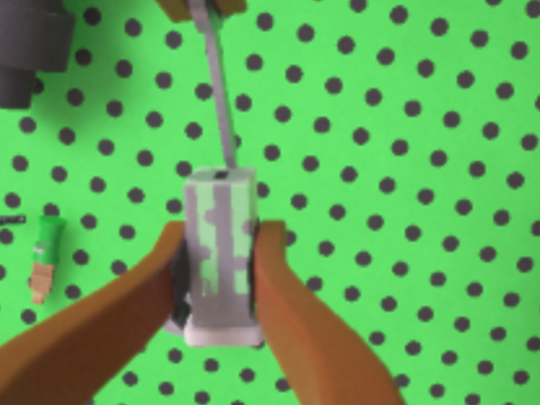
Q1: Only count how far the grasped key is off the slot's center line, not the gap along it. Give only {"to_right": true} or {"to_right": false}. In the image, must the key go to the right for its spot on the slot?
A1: {"to_right": false}
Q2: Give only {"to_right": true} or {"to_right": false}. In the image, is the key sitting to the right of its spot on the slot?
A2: {"to_right": true}
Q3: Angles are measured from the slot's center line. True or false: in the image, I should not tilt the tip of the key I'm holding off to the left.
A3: False
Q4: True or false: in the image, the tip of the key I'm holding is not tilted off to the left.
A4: True
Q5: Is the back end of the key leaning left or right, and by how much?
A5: Left, 6.1°
